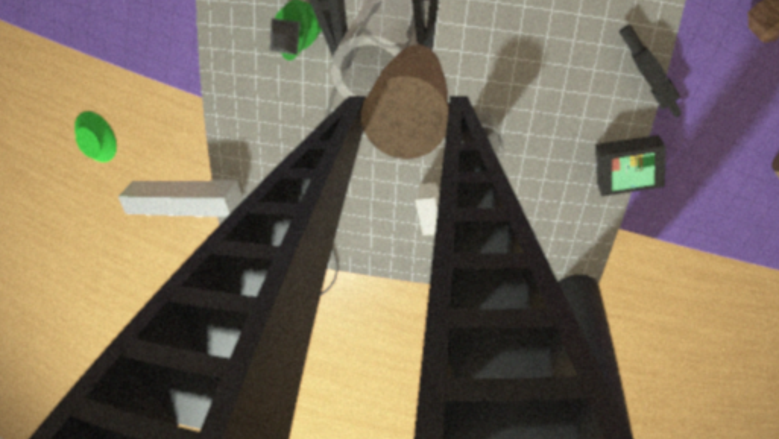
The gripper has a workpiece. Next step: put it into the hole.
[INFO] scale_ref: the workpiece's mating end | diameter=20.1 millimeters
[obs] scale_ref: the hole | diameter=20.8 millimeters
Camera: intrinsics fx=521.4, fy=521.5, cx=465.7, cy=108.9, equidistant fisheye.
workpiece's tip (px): (416, 68)
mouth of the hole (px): (370, 73)
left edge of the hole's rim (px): (341, 63)
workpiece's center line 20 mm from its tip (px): (412, 86)
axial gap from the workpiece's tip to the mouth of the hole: 2.6 mm
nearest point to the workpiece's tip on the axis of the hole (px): (369, 76)
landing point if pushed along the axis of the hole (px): (417, 64)
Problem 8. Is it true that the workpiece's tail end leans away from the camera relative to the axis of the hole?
no
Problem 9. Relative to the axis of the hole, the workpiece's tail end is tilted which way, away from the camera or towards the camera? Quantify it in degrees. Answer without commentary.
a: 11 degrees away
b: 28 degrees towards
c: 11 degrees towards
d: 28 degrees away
c
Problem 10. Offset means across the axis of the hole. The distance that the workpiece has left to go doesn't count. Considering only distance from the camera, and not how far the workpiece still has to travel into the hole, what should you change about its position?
Move it farther from the camera
